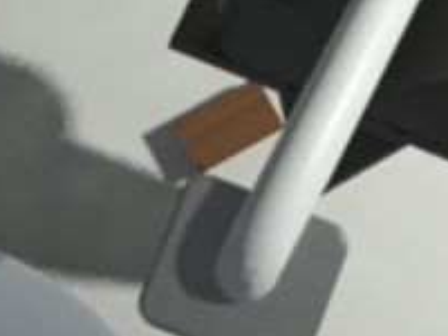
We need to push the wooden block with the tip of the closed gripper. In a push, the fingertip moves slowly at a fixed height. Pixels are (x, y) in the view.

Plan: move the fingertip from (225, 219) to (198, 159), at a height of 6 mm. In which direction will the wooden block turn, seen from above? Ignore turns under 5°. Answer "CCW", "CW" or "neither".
CW
